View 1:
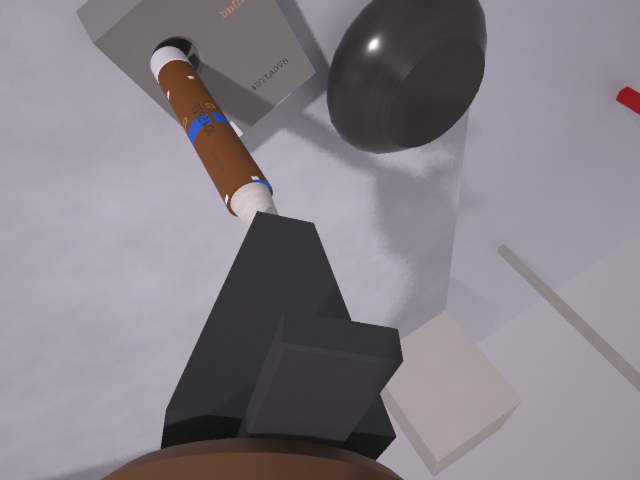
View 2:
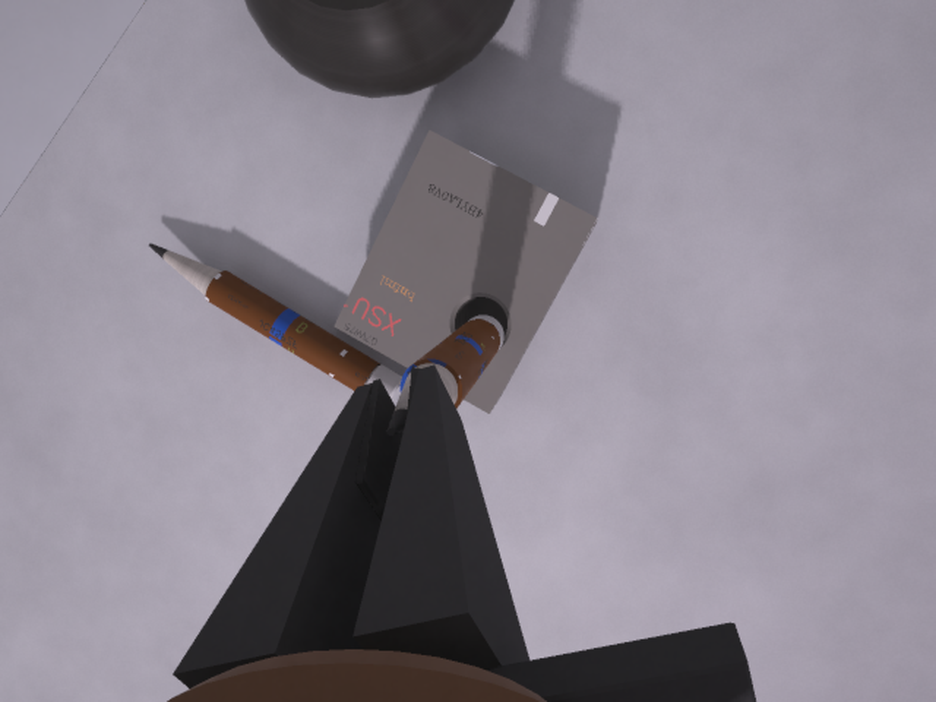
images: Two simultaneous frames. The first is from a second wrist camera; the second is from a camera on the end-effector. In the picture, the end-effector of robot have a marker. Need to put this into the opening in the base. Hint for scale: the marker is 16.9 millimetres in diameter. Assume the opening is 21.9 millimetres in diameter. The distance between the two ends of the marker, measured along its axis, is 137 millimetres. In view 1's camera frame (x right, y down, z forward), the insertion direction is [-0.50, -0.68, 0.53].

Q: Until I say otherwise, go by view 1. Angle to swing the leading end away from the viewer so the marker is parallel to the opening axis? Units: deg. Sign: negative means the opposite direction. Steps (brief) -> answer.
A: If it were straight, the marker would be seen about 31° from end-on
It's seen about 30° from end-on
Its back end leans 31 - 30 = 1° toward the viewer, so its leading end points away from the viewer
Answer: -1
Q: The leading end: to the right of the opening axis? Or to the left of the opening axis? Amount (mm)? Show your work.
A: Leading end at [168, 63], opening at [178, 62]
Gap along the axis ≈ 0.5 mm
Pushed straight in, it lands at [168, 62]
Its miss has a component of 8.2 px to the left
Scale that way ≈ 2.15 px/mm
Offset = 8.2 / 2.15 = 3.8 mm
Answer: Left, 3.8 mm
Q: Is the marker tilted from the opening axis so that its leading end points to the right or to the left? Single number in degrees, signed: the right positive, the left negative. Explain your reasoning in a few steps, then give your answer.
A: Leading end at [168, 63]
50 mm back along its center line: [204, 122]
If it were straight, that would be at [209, 122]
The difference has a component of 4.4 px to the left
At about 2.48 px/mm, that's 4.4 / 2.48 = 1.8 mm
Its back end leans asin(1.8 / 50) = 2° that way, so its leading end points to the right
Answer: 2
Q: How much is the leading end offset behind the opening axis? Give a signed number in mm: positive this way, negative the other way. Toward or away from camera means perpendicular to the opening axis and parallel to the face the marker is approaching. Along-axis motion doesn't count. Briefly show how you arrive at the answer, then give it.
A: Leading end at [168, 63], opening at [178, 62]
Gap along the axis ≈ 0.5 mm
Pushed straight in, it lands at [168, 62]
Its miss has a component of 5.9 px toward the viewer
Scale that way ≈ 2.04 px/mm
Offset = 5.9 / 2.04 = 2.9 mm
Answer: -2.9
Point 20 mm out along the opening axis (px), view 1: [193, 84]
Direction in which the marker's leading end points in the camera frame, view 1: [-0.47, -0.69, 0.56]
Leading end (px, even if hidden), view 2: [483, 335]
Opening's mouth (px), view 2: [480, 324]
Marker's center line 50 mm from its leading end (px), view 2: [462, 357]
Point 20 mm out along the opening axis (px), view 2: [471, 328]
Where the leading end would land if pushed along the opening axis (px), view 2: [483, 335]
